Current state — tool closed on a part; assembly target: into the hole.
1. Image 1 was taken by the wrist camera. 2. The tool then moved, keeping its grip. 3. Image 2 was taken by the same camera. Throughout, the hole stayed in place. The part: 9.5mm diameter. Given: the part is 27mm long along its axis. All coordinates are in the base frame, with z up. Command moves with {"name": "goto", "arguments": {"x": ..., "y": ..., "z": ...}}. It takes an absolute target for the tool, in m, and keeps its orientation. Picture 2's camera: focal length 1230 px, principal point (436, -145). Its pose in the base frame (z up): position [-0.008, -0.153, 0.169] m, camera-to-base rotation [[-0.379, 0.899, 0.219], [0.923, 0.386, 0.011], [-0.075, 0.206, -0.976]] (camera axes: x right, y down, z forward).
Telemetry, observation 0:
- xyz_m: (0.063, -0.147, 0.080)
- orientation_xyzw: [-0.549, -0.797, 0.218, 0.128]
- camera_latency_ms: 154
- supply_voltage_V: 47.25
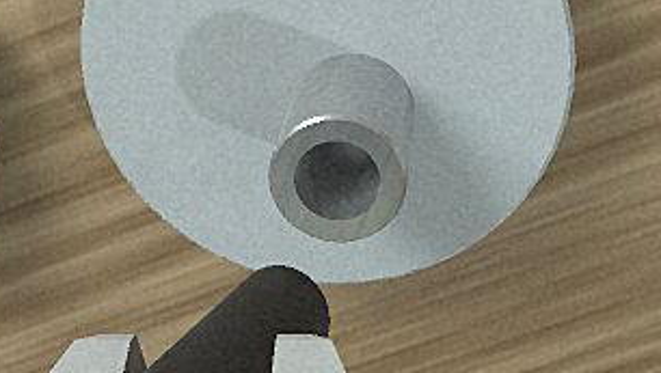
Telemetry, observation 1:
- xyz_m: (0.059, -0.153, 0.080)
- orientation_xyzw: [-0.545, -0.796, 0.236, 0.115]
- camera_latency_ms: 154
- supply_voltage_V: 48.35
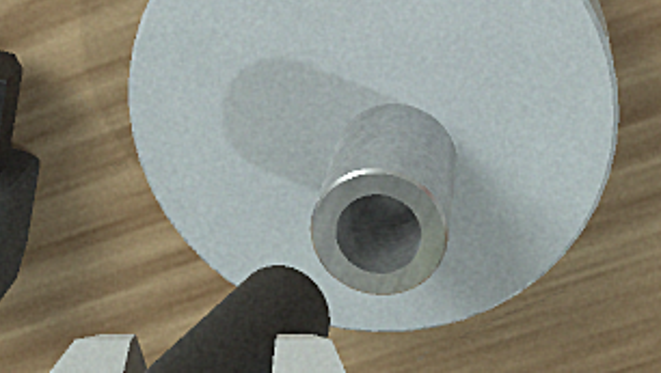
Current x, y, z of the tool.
(0.059, -0.153, 0.080)
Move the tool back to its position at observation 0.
{"name": "goto", "arguments": {"x": 0.063, "y": -0.147, "z": 0.080}}
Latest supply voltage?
48.35 V
